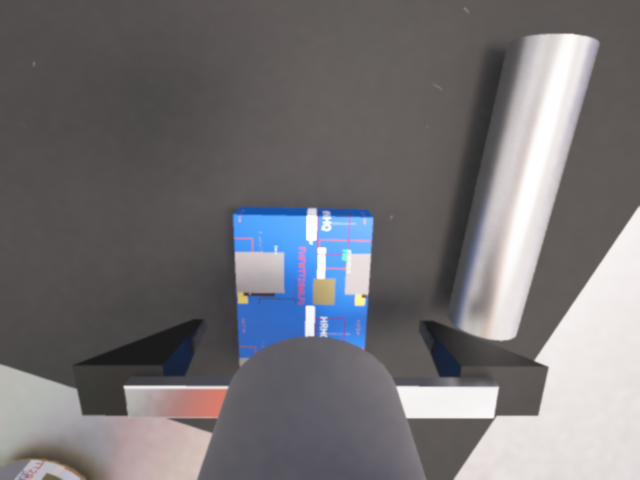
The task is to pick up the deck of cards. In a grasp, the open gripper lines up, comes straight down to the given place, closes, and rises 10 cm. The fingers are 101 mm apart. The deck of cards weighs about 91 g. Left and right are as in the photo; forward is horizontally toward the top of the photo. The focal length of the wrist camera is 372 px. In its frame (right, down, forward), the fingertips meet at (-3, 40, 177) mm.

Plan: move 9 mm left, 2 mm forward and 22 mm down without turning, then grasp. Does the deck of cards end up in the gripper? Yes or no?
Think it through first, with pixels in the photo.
Open fingertips: (200, 301) and (391, 302)
Their height above the table: 10 mm
Way in: clear.
The fingers overlap it by 8 mm from their tips.
Width at the pads: 65 mm
Once gripped, the pads press on it head-on.
Weight: about 91 g
Center of mass: (303, 297), 2 mm horizontally from the middle of where it's gripped
The pads can hold that.
Answer: Yes

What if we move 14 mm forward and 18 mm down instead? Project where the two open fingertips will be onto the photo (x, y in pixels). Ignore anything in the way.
(214, 282) and (411, 283)

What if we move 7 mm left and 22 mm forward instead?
(186, 281) and (407, 282)

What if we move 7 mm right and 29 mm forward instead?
(215, 267) and (438, 268)
